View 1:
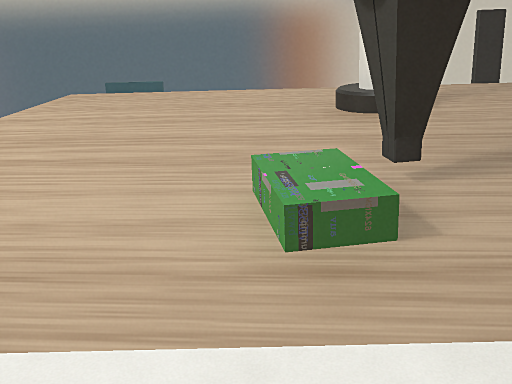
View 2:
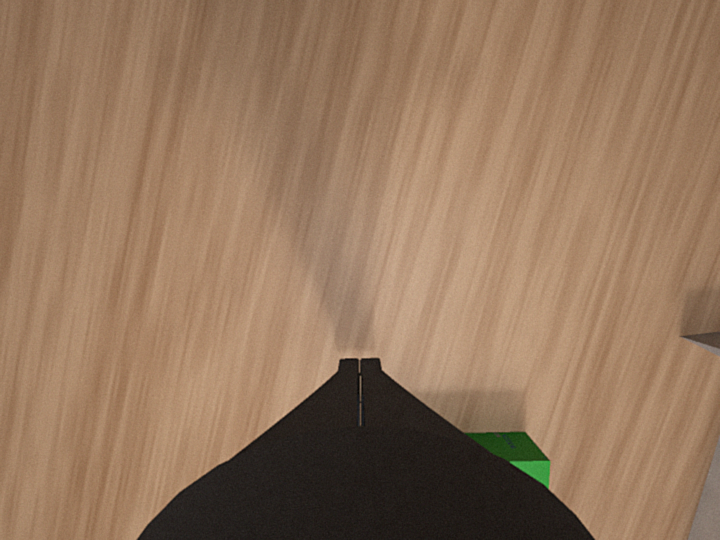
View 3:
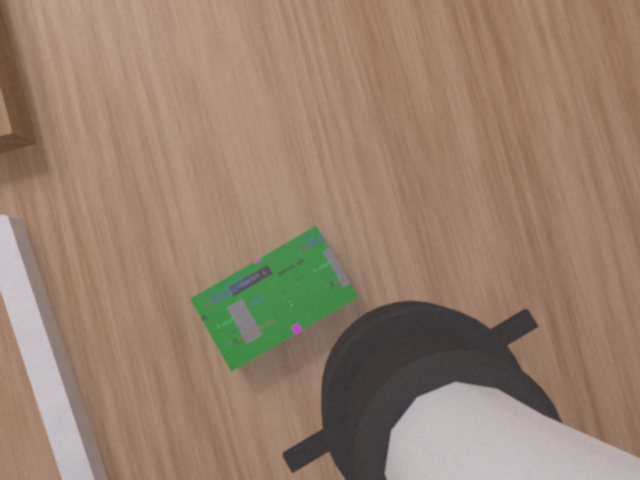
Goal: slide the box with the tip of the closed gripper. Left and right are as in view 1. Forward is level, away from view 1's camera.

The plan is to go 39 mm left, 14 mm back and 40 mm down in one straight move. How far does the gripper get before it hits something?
About 19 mm
